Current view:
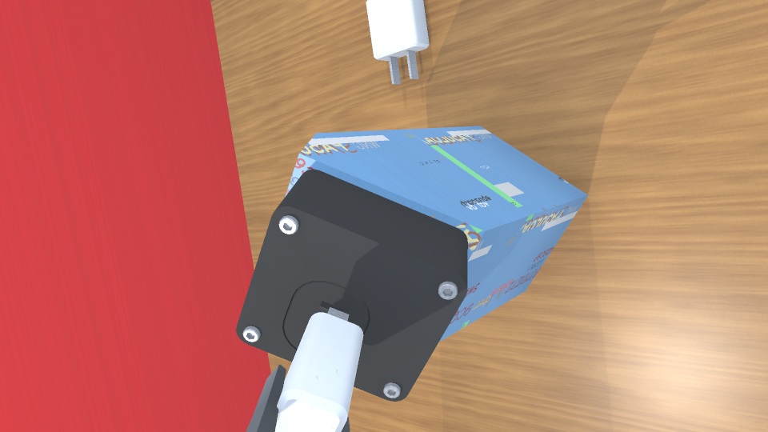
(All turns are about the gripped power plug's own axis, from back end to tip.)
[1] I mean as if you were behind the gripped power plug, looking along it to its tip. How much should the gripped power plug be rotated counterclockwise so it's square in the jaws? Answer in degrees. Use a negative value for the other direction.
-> -20
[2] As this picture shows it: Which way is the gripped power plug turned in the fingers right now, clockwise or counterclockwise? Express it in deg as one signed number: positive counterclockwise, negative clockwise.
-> 20
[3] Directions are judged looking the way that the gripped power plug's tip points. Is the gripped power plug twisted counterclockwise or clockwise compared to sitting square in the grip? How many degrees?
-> 20 degrees counterclockwise
